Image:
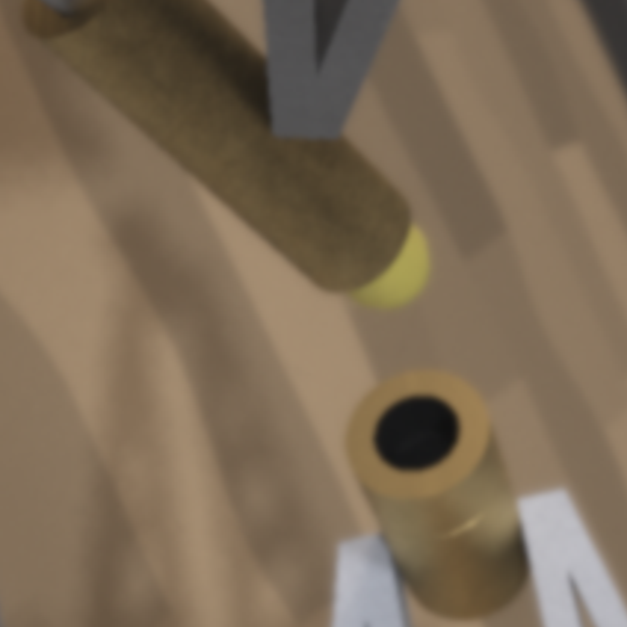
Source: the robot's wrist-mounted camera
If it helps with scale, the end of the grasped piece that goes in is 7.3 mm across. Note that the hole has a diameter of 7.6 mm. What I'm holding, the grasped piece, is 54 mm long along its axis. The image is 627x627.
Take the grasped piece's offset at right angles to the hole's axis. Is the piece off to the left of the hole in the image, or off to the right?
It's off to the right.

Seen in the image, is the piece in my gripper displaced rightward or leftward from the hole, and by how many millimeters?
Rightward, 3.2 mm

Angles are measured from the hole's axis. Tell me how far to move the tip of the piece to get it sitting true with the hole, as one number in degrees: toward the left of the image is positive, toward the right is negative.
19°

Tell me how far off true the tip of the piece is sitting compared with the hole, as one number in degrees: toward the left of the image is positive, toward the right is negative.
-19°

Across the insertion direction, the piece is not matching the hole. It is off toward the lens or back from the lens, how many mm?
Back from the lens, 1.7 mm.
